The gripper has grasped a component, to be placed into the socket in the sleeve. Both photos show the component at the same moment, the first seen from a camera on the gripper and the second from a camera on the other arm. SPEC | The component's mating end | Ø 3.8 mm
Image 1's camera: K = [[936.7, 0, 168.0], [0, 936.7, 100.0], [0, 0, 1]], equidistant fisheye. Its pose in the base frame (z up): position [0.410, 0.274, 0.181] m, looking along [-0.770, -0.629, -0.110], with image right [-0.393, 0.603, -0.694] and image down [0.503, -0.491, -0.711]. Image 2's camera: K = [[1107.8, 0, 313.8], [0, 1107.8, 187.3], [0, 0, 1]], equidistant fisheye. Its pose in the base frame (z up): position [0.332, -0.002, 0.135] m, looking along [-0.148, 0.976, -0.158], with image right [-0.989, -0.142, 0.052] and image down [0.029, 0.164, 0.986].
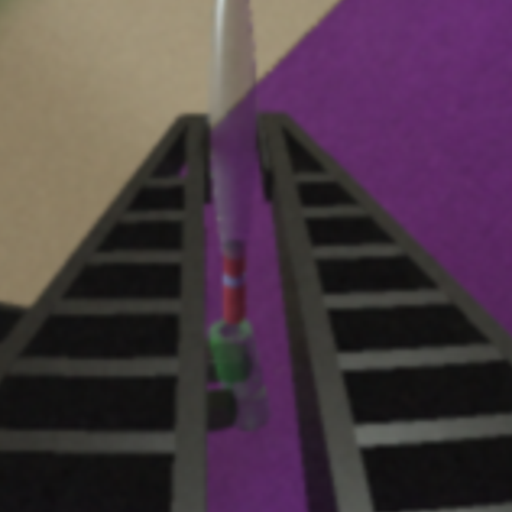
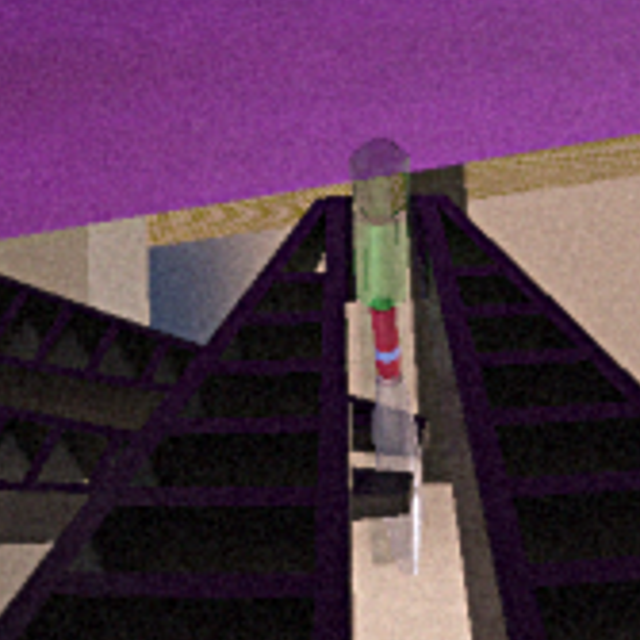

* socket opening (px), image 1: (229, 328)
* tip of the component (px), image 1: (234, 318)
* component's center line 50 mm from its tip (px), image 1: (232, 53)
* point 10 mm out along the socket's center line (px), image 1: (218, 284)
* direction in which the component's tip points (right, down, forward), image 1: [0.04, 0.93, 0.36]
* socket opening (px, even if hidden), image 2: (382, 295)
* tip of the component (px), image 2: (382, 304)
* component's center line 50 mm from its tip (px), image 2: (403, 515)
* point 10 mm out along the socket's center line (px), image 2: (382, 353)
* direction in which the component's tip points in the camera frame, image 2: [-0.11, -0.82, -0.56]
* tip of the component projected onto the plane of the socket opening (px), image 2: (382, 291)
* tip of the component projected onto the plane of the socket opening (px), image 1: (237, 328)

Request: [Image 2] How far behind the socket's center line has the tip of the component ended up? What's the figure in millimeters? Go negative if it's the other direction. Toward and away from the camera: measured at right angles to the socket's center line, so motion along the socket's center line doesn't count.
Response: 1.4

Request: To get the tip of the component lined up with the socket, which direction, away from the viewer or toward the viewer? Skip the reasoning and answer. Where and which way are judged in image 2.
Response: toward

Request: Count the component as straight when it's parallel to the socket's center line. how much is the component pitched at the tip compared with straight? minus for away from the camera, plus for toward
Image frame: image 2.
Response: +9.9°

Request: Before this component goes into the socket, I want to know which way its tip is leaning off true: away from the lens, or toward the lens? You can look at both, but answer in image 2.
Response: Toward the lens

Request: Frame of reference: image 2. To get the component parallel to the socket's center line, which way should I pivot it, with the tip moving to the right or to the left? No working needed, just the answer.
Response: right

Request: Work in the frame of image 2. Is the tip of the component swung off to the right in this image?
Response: No.

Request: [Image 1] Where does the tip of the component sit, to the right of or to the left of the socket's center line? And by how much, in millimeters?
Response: right, 1.3 mm

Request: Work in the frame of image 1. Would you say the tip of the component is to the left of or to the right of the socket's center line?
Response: right
